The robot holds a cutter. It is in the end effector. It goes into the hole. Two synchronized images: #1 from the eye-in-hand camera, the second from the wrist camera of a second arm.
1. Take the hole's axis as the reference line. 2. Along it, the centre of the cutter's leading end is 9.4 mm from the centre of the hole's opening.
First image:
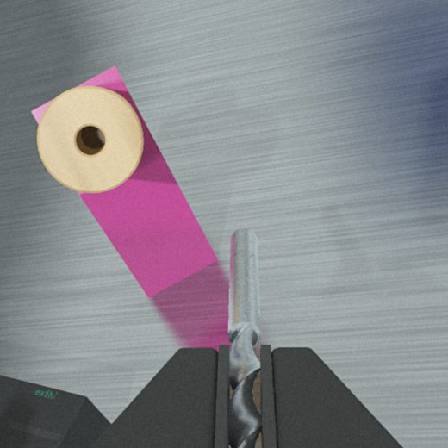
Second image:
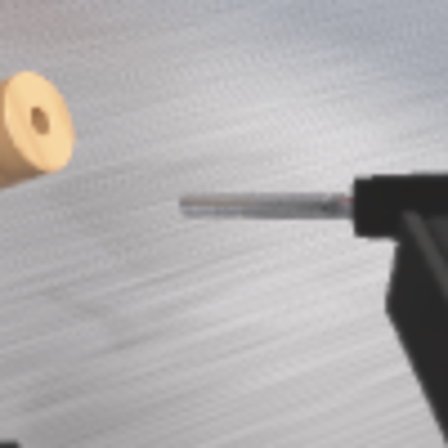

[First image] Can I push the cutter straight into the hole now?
Not yet. Tilt the cutter's back end 8° right and 15° toward the top of the picture, pivoting on its leading end. Move the cutter 25.1 mm left and 15.8 mm toward the top of the picture. Then slide it straight in.
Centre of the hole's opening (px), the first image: (90, 140)
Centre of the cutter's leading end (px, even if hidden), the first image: (243, 239)
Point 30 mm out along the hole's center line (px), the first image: (81, 154)
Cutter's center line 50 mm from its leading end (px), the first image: (245, 434)
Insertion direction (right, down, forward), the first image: [-0.10, -0.24, 0.96]
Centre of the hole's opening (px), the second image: (41, 120)
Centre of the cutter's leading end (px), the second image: (186, 204)
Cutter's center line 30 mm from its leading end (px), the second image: (332, 206)
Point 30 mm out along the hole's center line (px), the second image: (187, 64)
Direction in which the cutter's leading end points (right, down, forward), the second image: [-0.61, 0.04, 0.79]
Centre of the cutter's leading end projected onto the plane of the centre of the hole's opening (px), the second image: (143, 217)
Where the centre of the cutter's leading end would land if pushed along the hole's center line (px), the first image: (236, 229)
